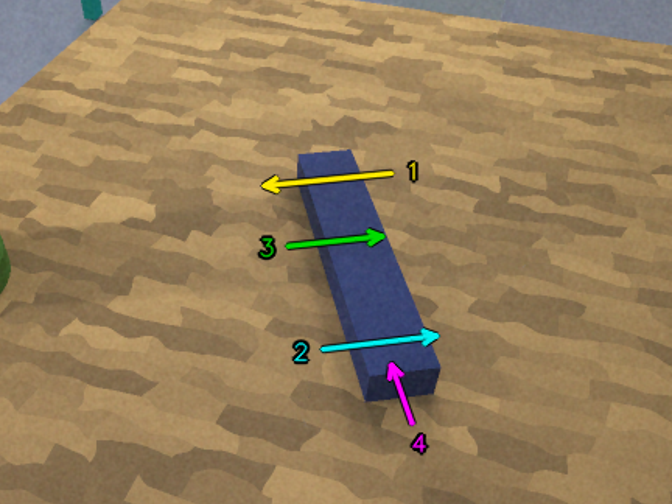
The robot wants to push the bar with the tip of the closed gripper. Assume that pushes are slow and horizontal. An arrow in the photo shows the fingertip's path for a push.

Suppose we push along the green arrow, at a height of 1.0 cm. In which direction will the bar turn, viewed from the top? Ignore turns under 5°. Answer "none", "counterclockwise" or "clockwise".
clockwise
